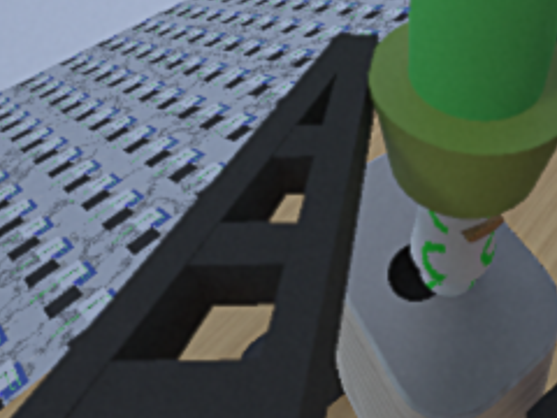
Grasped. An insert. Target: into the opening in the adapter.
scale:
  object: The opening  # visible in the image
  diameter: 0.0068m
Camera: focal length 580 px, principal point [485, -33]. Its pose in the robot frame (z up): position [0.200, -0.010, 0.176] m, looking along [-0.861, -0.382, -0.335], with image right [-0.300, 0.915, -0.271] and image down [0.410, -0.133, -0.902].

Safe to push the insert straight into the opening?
Not yet. Tilt the insert's tail end 4° left and 3° toward the camera, pivoting on its tip. Shift the insert 3.5 mm left and 0.5 mm away from the camera. Then push it straight in.

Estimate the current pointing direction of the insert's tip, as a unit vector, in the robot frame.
[-0.04, -0.41, -0.91]

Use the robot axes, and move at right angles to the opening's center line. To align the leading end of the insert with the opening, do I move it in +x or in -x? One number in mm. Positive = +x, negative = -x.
0.8
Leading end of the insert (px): [449, 272]
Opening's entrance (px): [417, 271]
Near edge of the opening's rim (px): [416, 302]
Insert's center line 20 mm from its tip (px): [466, 147]
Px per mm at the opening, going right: 8.9
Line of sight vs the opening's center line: 29°
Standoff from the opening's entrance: 0.4 mm
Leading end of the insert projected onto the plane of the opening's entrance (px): [448, 274]
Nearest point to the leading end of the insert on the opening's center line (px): [417, 269]
